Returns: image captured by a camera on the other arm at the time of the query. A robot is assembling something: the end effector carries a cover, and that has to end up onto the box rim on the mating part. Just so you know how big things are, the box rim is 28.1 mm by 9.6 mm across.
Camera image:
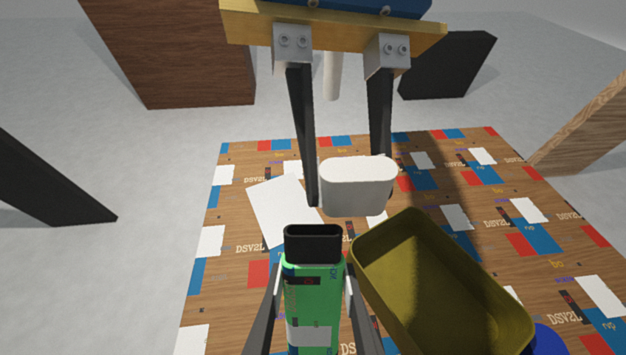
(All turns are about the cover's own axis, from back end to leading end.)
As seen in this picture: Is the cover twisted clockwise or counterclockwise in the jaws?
Clockwise
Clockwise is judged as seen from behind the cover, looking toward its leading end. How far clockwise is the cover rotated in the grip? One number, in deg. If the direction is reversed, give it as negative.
12
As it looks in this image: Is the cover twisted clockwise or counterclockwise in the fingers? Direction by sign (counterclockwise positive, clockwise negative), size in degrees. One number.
-12
